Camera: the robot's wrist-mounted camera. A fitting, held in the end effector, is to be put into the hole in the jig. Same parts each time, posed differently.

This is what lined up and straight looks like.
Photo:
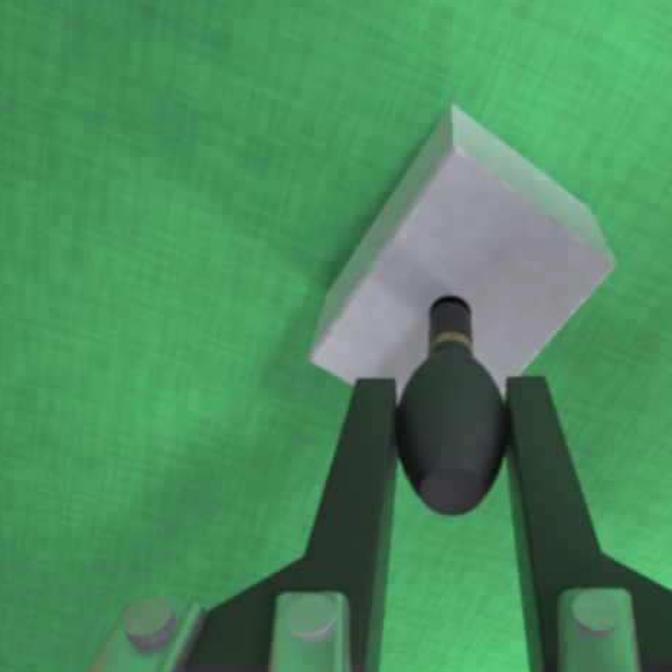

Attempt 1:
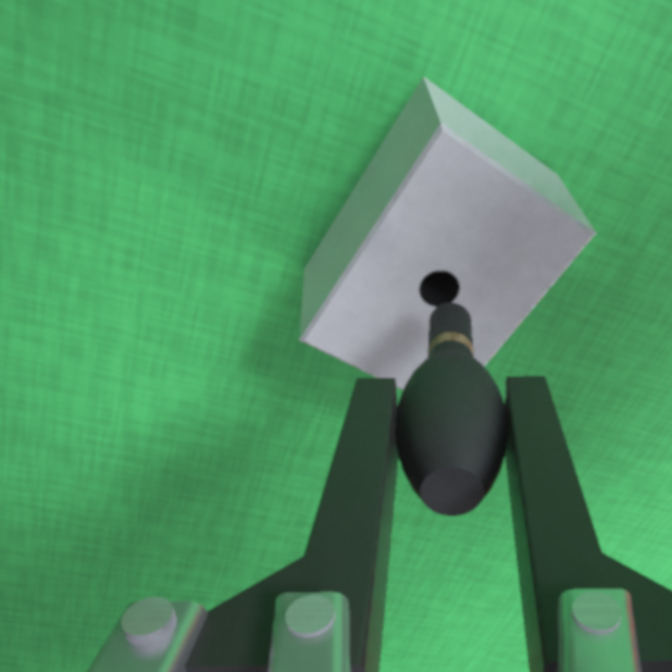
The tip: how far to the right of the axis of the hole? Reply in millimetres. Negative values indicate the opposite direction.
0.6

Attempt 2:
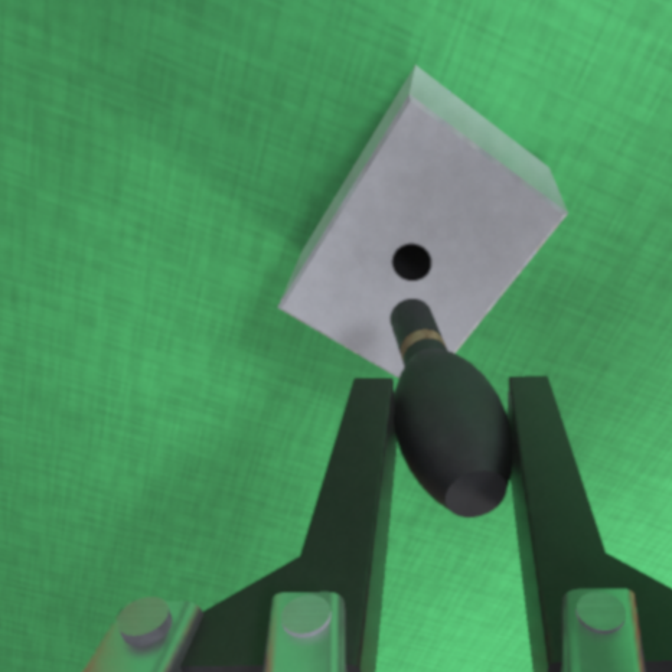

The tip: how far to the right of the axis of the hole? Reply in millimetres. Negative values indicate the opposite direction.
0.7

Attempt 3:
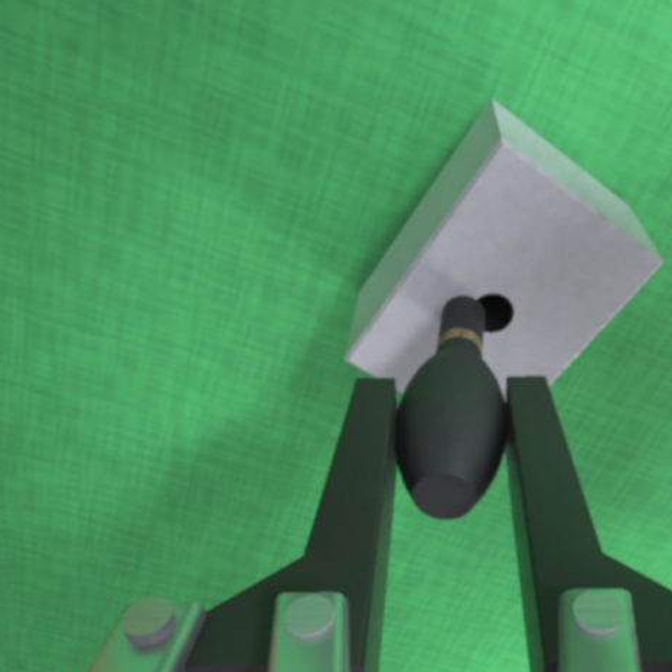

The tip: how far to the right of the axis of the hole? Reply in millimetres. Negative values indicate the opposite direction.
-5.5

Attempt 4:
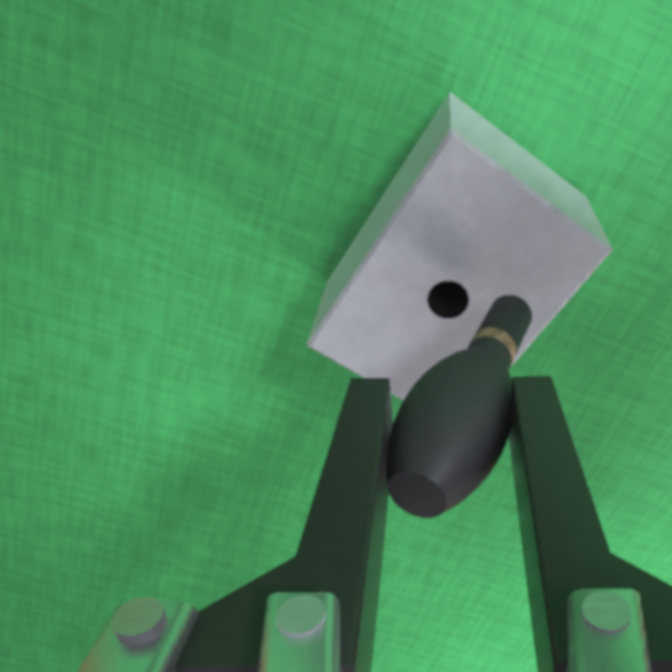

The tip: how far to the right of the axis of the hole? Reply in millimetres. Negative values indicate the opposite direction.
11.9

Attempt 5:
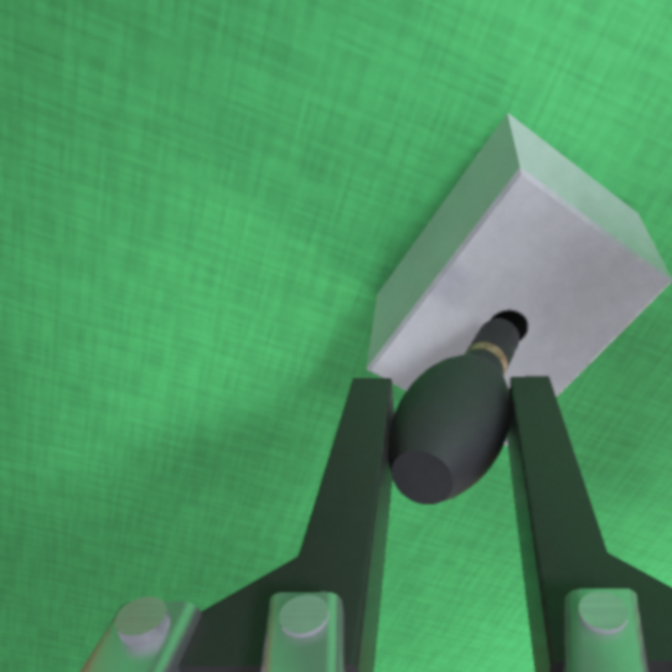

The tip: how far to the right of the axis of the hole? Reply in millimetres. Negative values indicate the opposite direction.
-2.0
